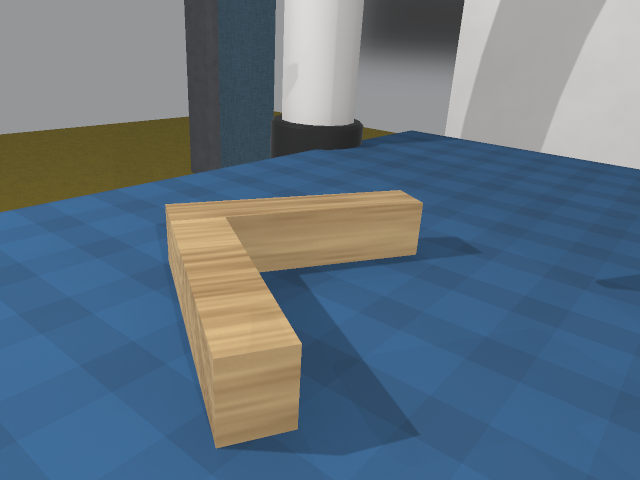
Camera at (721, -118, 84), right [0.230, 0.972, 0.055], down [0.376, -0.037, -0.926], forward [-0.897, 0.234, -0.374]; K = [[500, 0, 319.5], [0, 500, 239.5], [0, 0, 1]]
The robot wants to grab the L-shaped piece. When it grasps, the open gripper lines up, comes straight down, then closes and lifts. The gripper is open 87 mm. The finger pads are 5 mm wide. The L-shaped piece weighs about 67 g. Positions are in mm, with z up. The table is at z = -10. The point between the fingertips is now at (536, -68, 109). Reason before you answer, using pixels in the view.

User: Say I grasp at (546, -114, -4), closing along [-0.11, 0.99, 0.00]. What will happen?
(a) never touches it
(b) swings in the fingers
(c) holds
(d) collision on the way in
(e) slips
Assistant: Open fingertips: (85, 293) and (318, 269)
Their height above the table: 6 mm
Way in: clear.
The fingers overlap it by 20 mm from their tips.
Width at the pads: 20 mm
Once gripped, the pads press on it head-on.
Weight: about 67 g
Center of mass: (270, 258), 25 mm horizontally from the middle of where it's gripped
The pads can hold that.
Answer: c
